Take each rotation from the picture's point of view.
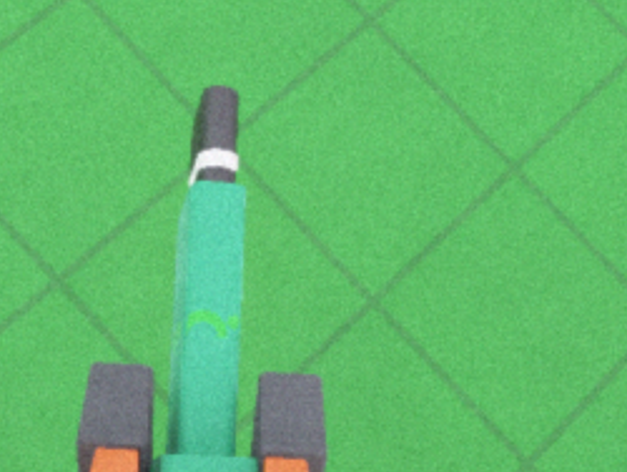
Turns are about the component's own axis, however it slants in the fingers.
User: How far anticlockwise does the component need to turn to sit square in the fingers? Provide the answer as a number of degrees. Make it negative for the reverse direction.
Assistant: 7

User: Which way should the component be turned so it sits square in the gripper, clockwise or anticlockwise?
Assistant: anticlockwise

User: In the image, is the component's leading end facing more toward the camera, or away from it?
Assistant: away
